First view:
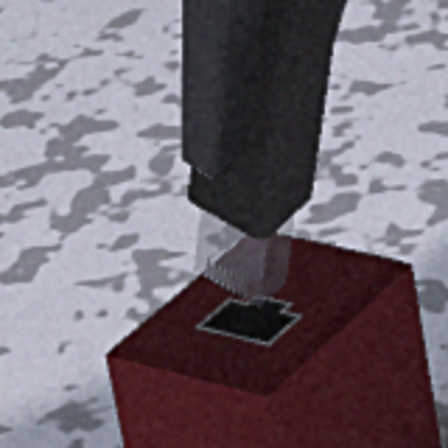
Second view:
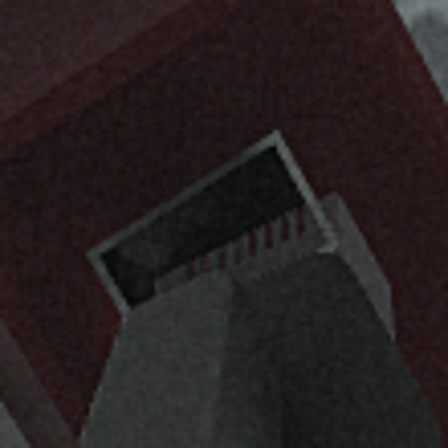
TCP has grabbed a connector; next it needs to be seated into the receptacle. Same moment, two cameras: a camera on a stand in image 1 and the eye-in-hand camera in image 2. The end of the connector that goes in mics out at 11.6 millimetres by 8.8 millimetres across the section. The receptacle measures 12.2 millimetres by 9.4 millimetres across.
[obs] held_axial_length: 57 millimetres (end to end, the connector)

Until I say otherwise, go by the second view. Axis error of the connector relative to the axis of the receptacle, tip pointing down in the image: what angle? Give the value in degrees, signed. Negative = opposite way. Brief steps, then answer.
Tip at (272, 280)
10 mm back along its center line: (275, 354)
If it were straight, that would be at (331, 329)
The difference has a component of 23.0 px down in the image
At about 17.48 px/mm, that's 23.0 / 17.48 = 1.3 mm
Its back end leans asin(1.3 / 10) = 7° that way, so its tip points up in the image
Answer: -7

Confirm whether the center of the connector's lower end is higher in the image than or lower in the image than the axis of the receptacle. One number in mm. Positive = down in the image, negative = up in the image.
0.2
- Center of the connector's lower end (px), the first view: (239, 277)
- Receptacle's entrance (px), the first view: (249, 321)
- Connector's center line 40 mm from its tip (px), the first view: (267, 61)
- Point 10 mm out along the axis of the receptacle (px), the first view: (238, 261)
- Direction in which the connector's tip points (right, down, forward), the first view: [-0.14, 0.85, 0.50]
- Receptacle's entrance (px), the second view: (214, 249)
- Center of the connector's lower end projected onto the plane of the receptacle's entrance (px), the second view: (236, 250)
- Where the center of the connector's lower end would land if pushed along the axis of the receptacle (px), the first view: (246, 317)
